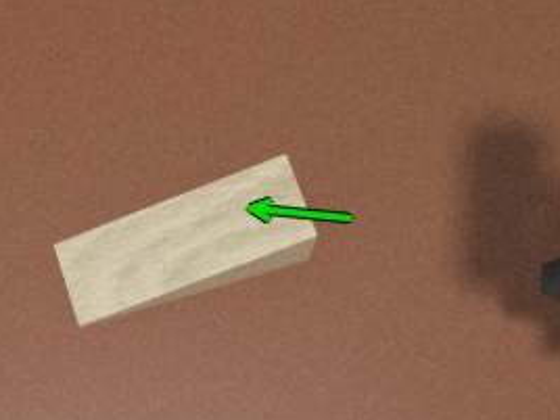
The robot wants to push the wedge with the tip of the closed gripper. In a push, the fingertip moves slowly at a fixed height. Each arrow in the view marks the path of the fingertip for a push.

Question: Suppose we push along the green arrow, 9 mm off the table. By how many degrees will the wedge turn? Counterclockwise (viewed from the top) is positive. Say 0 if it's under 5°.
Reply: 9
